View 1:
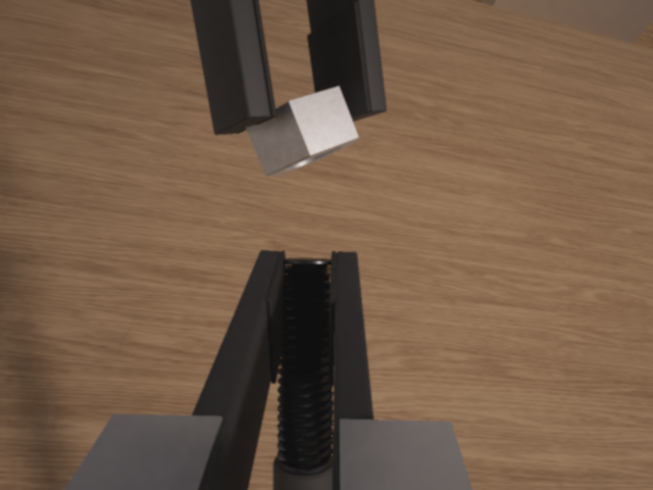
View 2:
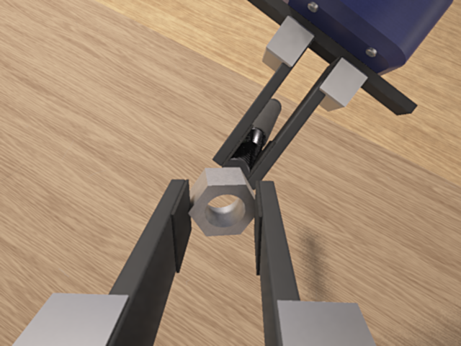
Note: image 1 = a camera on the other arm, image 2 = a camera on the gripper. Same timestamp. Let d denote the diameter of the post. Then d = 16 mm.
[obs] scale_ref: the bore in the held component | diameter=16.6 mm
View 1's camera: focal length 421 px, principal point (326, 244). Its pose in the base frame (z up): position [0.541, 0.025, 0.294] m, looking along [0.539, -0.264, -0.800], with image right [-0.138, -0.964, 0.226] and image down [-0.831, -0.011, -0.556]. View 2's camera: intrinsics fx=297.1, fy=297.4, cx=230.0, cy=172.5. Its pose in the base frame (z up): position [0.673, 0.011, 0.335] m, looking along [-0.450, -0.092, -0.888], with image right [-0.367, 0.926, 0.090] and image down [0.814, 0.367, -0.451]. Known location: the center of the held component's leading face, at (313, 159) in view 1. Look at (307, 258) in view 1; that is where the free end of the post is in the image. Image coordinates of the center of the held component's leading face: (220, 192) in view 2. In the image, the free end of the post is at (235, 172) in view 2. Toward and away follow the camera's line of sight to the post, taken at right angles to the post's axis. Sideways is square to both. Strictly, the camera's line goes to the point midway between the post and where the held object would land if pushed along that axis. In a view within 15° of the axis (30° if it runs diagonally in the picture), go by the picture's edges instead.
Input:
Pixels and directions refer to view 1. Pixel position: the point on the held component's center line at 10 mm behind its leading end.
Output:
(299, 124)
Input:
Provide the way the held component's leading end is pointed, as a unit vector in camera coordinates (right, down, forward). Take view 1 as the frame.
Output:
[0.38, 0.92, 0.14]
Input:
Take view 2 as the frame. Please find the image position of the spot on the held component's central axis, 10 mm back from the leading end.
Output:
(224, 206)
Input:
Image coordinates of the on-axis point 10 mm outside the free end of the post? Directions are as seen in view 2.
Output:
(230, 180)
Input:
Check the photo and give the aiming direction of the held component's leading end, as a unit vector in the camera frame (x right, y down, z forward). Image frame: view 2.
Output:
[-0.16, -0.51, 0.85]
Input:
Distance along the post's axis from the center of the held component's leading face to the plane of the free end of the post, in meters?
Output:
0.027 m
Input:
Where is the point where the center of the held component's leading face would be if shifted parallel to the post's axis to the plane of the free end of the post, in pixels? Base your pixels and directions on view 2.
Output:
(235, 167)
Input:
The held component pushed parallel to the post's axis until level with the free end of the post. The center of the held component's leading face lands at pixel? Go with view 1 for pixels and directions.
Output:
(312, 259)
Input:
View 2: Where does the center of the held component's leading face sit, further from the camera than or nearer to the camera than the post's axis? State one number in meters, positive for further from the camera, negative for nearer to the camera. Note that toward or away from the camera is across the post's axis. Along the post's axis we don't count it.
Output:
-0.002
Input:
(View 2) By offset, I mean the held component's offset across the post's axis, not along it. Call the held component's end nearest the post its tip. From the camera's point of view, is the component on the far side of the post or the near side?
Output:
The near side
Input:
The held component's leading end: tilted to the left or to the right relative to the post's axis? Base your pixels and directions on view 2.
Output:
Left
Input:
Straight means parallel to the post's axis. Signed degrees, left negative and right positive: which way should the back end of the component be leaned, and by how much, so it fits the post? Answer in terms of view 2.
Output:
-24°
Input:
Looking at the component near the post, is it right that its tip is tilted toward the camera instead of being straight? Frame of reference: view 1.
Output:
No
